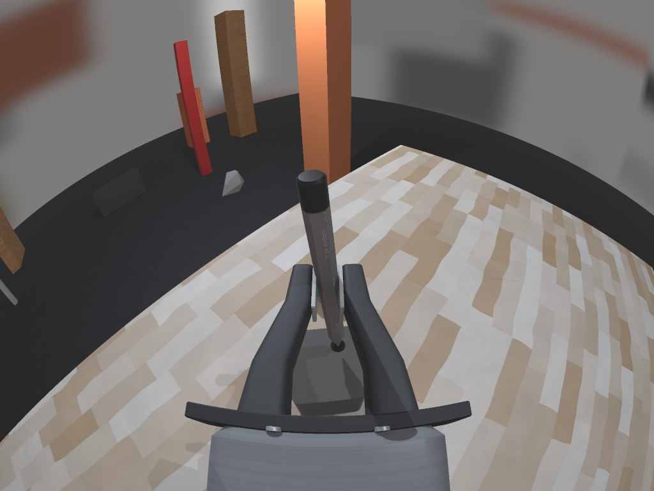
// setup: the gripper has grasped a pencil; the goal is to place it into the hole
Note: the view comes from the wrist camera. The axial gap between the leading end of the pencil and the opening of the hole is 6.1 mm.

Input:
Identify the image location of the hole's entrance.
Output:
(337, 345)
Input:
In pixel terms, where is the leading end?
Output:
(338, 345)
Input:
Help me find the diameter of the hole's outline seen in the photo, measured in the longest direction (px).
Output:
15 px
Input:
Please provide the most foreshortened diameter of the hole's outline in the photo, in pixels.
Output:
13 px
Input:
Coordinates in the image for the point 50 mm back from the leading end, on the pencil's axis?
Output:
(331, 305)
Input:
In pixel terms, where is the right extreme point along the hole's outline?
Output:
(345, 345)
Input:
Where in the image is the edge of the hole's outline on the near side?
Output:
(337, 352)
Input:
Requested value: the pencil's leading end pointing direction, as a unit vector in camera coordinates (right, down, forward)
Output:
[0.10, 0.71, 0.70]
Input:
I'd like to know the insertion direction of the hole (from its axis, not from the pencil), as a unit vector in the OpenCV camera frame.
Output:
[0.02, 0.73, 0.68]
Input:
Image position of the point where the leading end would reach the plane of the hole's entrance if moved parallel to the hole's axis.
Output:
(338, 348)
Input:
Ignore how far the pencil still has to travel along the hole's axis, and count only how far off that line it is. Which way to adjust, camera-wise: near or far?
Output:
Far.
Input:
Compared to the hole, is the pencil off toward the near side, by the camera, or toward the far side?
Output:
Toward the near side, 2.8 mm.
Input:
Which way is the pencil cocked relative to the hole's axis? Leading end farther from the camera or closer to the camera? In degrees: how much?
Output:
farther, 2 degrees
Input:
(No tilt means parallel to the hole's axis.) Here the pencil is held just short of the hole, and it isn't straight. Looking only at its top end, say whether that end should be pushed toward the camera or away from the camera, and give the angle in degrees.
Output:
Away from the camera, 2°
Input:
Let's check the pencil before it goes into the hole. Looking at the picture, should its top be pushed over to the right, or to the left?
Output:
Right
